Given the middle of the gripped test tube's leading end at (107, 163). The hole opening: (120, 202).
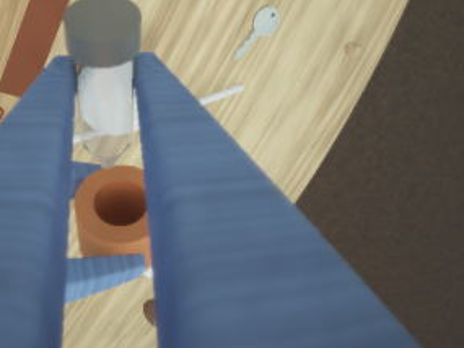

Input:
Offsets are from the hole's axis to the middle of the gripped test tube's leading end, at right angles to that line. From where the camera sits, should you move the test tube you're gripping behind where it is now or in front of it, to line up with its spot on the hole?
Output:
In front
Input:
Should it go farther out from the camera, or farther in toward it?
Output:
Farther in toward the camera, 5 mm.
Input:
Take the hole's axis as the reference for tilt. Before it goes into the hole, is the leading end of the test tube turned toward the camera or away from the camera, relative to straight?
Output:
toward
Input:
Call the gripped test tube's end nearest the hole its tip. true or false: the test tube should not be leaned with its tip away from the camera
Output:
false
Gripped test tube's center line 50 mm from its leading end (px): (102, 19)
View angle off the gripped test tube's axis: 36°
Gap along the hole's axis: 14 mm
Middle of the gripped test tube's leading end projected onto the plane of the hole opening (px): (108, 189)
